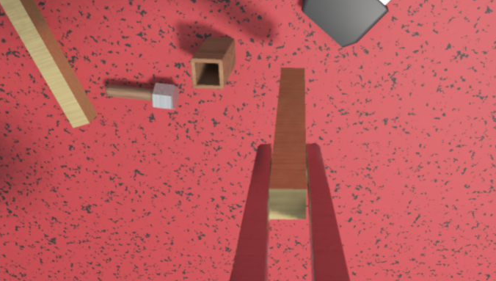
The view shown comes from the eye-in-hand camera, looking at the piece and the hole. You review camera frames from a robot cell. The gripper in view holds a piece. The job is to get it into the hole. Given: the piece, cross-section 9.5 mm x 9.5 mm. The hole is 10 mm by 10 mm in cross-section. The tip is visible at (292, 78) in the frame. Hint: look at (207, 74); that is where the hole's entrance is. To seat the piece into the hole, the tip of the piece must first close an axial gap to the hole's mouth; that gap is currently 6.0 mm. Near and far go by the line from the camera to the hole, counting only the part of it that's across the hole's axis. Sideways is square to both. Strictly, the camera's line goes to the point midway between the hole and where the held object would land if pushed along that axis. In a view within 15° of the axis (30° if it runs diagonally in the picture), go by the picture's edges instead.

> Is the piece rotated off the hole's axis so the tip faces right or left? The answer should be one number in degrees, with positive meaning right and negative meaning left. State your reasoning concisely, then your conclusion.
Tip at (292, 78)
50 mm back along its center line: (290, 139)
If it were straight, that would be at (280, 139)
The difference has a component of 9.1 px right
At about 3.16 px/mm, that's 9.1 / 3.16 = 2.9 mm
Its tail end leans asin(2.9 / 50) = 3° that way, so its tip points left
=> -3

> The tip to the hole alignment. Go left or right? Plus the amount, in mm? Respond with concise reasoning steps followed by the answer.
Tip at (292, 78), hole at (207, 74)
Gap along the axis ≈ 6.0 mm
Pushed straight in, it lands at (294, 73)
Its miss has a component of 80.0 px right
Scale that way ≈ 2.41 px/mm
Offset = 80.0 / 2.41 = 33.2 mm
=> 33.2 mm left

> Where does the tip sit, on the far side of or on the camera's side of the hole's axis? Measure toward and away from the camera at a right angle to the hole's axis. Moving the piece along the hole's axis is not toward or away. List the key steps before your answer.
Tip at (292, 78), hole at (207, 74)
Gap along the axis ≈ 6.0 mm
Pushed straight in, it lands at (294, 73)
Its miss has a component of 34.7 px towards the camera
Scale that way ≈ 2.19 px/mm
Offset = 34.7 / 2.19 = 15.8 mm
=> Camera's side

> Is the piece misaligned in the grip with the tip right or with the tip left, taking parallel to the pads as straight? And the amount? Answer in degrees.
2 deg right
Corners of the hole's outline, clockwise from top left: (194, 62), (218, 63), (219, 85), (196, 84)
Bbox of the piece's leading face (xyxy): [281, 67, 304, 89]
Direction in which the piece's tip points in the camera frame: [0.01, -0.45, 0.89]
